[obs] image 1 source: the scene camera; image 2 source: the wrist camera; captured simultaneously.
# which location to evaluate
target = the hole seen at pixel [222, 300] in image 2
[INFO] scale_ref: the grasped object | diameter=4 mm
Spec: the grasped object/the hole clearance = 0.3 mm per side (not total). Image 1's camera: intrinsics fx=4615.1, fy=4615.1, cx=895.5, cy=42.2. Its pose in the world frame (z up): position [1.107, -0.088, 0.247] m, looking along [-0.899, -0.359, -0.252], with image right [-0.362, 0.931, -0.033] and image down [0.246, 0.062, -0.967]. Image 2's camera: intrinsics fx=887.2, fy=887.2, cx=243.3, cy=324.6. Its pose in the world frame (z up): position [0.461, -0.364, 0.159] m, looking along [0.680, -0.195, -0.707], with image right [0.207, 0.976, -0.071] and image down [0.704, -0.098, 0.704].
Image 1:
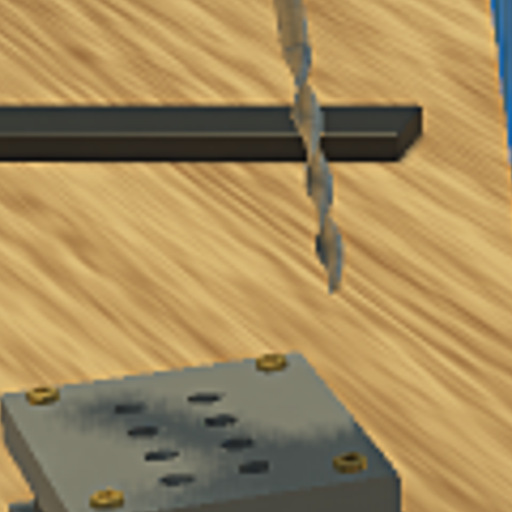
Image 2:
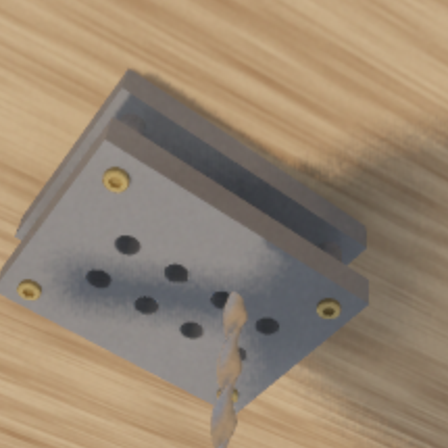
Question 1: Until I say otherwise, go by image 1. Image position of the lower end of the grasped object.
[336, 287]

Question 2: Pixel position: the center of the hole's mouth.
[237, 443]

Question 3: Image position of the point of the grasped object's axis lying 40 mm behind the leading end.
[291, 23]

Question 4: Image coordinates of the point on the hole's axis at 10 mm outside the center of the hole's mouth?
[232, 375]

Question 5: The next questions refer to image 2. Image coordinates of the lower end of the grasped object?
[237, 299]

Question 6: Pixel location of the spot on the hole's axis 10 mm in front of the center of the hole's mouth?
[218, 337]

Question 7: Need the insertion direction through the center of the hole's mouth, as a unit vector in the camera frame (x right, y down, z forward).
[0.07, -0.70, 0.71]

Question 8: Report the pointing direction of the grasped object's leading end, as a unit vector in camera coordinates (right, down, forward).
[0.08, -0.79, 0.61]

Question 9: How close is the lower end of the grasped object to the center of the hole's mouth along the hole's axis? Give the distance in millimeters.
18.4 mm

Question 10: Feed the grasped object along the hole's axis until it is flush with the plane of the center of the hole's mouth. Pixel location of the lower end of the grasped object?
[245, 229]

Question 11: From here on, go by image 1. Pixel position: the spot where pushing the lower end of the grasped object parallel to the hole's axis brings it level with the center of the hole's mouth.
[344, 410]

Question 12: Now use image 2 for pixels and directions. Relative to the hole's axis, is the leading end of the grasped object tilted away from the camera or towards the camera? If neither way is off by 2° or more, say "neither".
towards

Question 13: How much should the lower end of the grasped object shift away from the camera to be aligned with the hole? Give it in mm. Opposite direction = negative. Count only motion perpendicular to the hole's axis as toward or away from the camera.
+18.3

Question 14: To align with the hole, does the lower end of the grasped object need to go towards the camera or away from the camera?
away

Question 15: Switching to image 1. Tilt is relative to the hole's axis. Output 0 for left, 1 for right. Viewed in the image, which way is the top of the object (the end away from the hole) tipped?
0

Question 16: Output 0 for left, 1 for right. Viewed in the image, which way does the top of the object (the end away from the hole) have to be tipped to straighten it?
1
